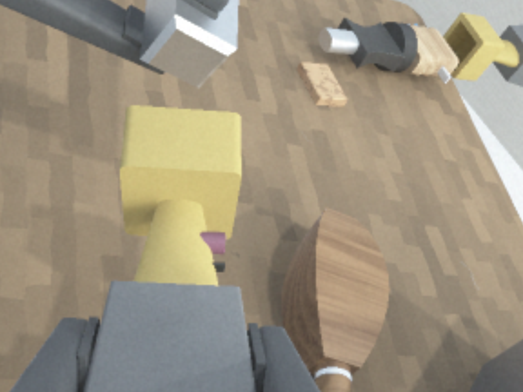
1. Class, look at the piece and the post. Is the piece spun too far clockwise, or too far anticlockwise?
anticlockwise
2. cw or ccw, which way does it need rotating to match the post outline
cw
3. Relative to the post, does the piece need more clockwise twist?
Yes.
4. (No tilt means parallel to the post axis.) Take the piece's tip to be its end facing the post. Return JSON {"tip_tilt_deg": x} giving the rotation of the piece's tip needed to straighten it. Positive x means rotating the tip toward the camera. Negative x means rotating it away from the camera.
{"tip_tilt_deg": 5.6}
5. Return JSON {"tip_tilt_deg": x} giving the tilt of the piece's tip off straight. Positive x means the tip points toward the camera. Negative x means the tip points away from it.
{"tip_tilt_deg": -5.6}
